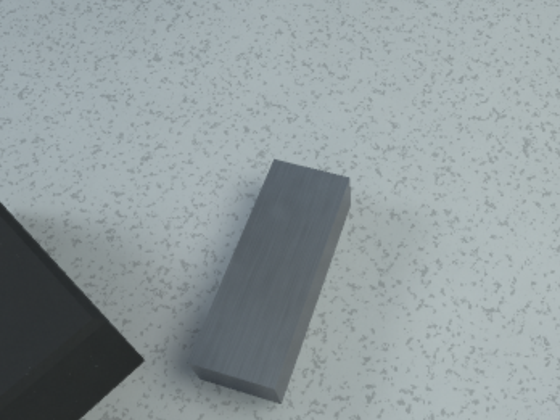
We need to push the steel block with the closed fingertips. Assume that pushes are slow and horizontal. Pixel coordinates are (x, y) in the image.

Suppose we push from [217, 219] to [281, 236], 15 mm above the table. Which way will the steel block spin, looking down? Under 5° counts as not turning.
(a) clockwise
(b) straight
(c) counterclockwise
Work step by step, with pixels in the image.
In the image, it goes mostly right.
The center of mass is at [277, 275].
The push's line passes above the center of mass.
Pushing right, above the center of mass, turns it clockwise.
Answer: a
